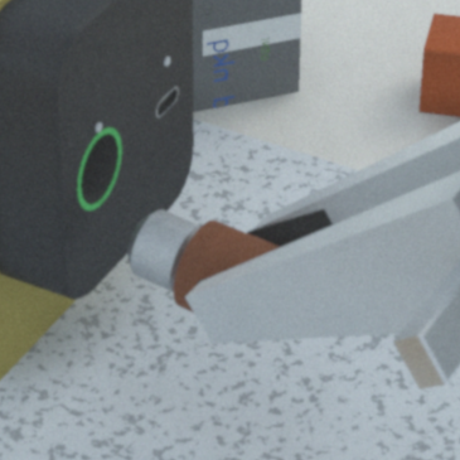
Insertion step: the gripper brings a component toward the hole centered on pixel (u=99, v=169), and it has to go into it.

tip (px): [140, 239]
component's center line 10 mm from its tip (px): [181, 256]
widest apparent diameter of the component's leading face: 49 px
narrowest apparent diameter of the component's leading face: 19 px
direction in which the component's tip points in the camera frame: [-0.84, -0.36, 0.41]
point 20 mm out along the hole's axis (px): [183, 195]
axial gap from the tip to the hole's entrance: 10 mm
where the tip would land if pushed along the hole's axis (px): [99, 225]

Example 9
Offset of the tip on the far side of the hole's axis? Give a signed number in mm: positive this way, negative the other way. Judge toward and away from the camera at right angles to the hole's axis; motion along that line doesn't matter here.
8

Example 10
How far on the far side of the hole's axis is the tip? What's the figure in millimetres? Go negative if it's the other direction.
8
